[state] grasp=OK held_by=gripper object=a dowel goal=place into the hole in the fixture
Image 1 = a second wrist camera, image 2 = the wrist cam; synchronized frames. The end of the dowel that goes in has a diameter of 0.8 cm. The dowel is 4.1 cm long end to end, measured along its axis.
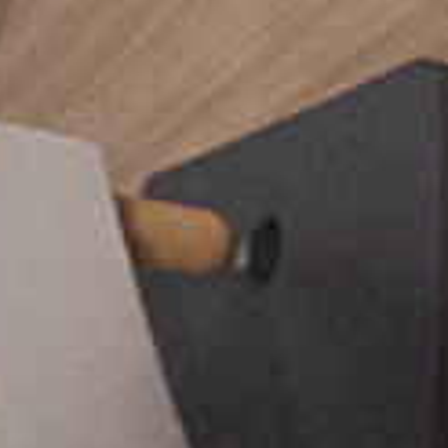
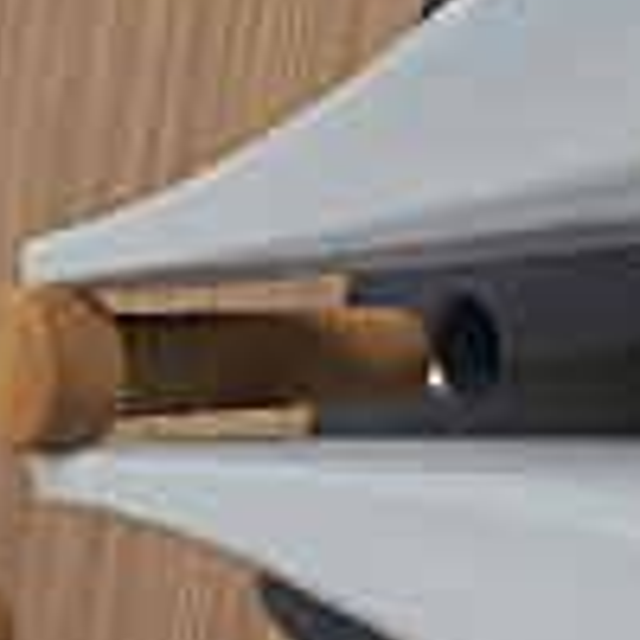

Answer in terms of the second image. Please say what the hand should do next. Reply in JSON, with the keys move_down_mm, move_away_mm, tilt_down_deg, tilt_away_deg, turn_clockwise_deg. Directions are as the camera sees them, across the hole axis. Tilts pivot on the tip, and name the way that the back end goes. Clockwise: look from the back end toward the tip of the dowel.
{"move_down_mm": -0.1, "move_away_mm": 0.0, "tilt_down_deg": 0, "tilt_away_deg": 0, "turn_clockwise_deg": 0}
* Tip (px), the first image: (226, 246)
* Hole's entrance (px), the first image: (259, 251)
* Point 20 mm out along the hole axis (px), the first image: (113, 227)
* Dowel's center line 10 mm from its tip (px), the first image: (153, 235)
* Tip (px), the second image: (420, 352)
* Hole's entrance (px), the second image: (460, 349)
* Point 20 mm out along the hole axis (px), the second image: (281, 357)
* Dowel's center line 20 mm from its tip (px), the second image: (234, 360)
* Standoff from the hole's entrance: 4.7 mm
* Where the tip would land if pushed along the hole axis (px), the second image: (460, 350)
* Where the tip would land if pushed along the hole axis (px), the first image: (258, 251)

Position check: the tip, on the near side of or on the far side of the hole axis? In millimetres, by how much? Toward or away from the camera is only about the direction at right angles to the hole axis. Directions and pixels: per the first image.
0.1 mm to the far side
